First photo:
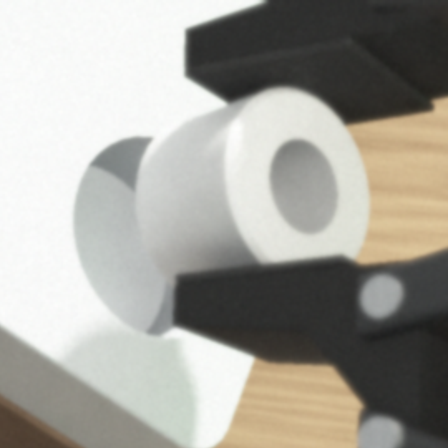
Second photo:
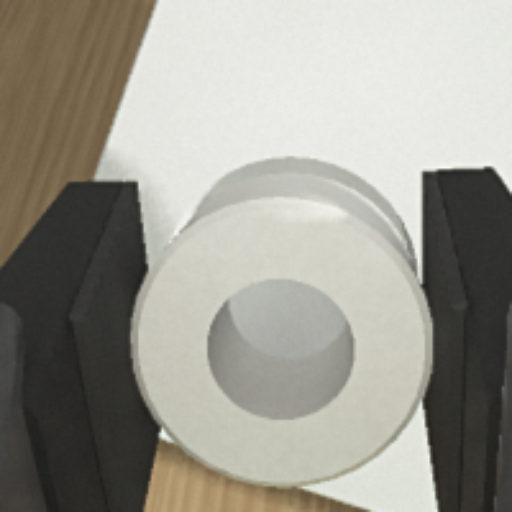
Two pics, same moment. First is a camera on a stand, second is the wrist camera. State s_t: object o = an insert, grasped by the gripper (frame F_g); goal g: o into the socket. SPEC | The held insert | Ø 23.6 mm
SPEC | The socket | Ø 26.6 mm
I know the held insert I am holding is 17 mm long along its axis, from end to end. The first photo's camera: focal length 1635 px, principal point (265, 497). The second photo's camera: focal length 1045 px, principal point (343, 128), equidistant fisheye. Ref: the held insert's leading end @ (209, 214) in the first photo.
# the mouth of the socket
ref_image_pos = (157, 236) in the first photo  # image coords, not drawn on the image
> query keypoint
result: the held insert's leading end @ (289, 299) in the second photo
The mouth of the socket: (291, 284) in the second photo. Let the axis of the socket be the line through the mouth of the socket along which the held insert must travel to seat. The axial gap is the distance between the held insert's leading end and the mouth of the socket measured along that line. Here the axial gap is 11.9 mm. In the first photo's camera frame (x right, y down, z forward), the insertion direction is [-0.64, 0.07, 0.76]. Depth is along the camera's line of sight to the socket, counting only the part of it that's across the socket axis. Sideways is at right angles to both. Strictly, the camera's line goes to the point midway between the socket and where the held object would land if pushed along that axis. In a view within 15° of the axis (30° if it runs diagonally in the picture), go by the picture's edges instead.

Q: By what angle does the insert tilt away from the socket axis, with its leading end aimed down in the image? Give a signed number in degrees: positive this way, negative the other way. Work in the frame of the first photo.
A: -2
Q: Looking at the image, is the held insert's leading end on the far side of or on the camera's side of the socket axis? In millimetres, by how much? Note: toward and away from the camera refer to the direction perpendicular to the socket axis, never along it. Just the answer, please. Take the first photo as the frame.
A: 0.4 mm to the camera's side
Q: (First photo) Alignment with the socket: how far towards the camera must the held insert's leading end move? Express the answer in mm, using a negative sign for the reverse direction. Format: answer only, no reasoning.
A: -0.4
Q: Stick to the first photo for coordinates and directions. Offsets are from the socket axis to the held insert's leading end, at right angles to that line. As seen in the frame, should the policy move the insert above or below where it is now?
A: Below
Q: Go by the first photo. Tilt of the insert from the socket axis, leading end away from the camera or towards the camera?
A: Towards
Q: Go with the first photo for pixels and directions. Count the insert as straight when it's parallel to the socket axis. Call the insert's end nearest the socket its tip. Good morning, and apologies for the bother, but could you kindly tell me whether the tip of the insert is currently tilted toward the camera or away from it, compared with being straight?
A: Toward
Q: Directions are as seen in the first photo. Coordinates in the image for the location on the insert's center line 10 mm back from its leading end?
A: (264, 198)
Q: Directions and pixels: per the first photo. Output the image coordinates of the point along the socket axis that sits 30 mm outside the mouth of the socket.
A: (309, 186)
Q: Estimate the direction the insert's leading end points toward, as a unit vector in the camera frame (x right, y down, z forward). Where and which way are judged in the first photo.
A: [-0.68, 0.06, 0.73]
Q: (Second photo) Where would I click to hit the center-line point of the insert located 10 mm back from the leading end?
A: (284, 327)
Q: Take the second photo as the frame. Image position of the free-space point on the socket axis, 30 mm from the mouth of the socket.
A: (276, 351)
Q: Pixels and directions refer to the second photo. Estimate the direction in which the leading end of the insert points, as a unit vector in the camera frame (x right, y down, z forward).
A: [-0.01, -0.07, 1.00]
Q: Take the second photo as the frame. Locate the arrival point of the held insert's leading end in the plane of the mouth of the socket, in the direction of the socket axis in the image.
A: (294, 278)
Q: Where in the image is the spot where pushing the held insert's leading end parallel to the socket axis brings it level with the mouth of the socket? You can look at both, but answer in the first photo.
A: (153, 232)
